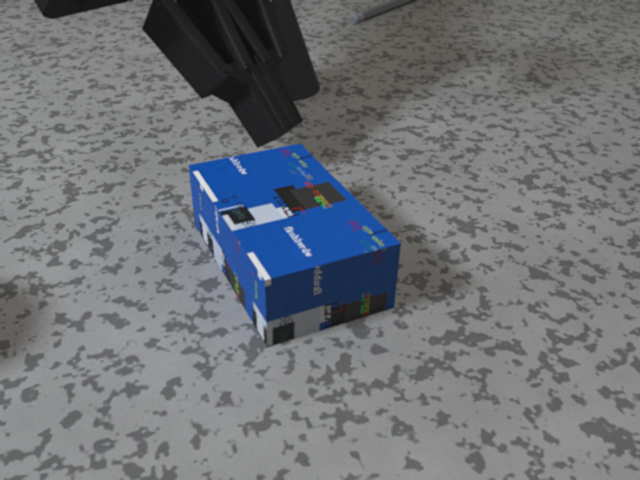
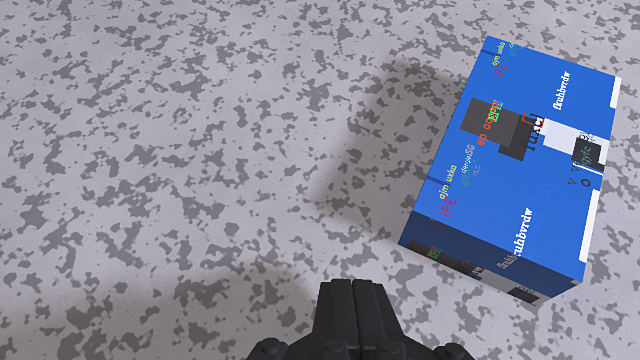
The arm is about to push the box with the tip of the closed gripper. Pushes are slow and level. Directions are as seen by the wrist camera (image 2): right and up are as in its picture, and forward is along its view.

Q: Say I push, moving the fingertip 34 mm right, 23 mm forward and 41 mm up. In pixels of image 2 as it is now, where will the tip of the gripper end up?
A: (434, 189)

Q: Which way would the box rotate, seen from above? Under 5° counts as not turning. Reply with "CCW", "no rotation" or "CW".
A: CW
